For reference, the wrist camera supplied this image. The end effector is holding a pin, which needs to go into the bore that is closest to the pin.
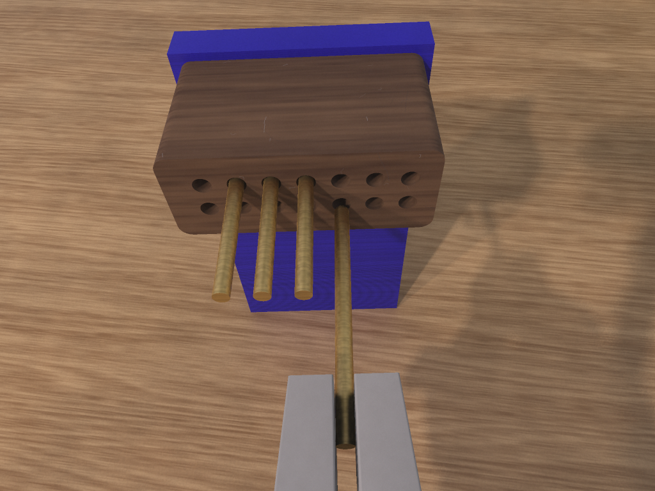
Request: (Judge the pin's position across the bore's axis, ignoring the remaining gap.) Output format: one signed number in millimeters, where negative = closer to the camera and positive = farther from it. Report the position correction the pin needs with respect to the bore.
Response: -1.0
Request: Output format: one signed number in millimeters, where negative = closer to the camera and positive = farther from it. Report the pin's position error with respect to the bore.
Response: 1.0
